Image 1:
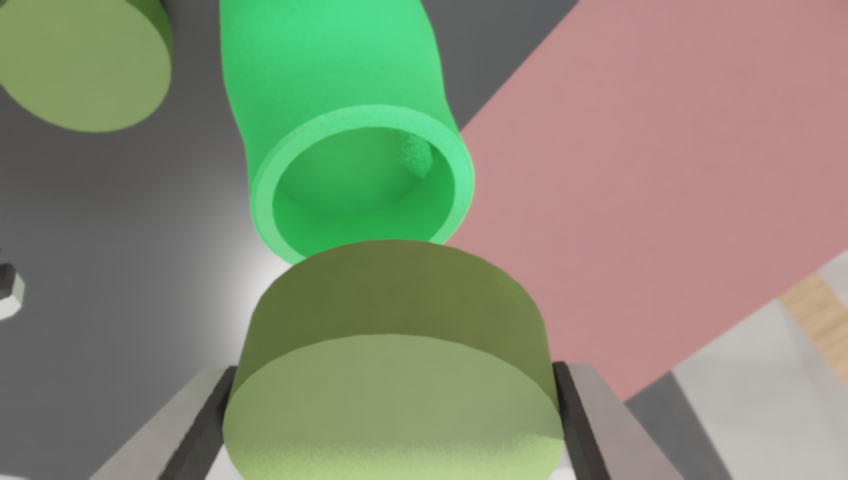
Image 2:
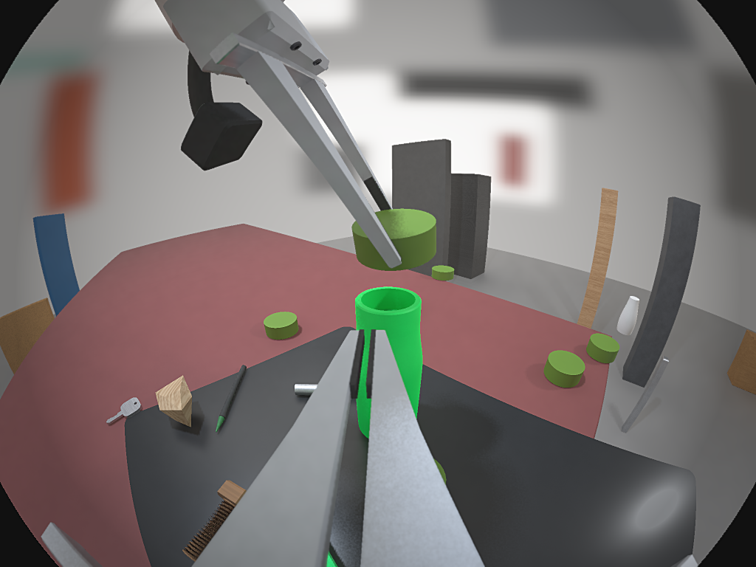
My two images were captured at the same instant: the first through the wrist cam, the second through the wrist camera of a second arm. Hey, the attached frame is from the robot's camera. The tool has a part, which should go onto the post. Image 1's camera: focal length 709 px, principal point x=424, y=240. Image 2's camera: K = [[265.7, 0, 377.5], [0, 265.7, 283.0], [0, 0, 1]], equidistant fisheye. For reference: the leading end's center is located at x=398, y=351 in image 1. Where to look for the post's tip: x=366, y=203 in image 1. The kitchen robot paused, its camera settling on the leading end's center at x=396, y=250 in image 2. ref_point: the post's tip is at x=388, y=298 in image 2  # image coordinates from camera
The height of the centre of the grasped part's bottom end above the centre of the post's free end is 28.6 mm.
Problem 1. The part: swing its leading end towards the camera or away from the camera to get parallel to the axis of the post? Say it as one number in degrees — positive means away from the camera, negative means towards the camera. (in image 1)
-6

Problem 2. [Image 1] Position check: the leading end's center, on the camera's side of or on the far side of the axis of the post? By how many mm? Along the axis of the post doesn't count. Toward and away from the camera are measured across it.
4 mm to the far side
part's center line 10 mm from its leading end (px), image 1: x=395, y=407
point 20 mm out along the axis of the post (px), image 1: x=387, y=289
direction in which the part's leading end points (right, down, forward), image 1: [0.01, -0.64, 0.77]
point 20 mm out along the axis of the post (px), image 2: x=388, y=265
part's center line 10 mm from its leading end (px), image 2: x=394, y=233
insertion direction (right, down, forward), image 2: [0.01, 0.93, 0.35]
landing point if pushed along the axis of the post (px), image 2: x=395, y=298
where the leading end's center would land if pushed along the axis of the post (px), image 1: x=366, y=222

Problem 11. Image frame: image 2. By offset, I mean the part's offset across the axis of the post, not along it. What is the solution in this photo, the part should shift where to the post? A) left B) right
A

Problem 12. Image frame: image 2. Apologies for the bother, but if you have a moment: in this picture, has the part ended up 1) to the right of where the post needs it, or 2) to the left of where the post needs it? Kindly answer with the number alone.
1

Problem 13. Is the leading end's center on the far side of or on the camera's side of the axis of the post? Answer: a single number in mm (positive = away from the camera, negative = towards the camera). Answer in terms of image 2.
0
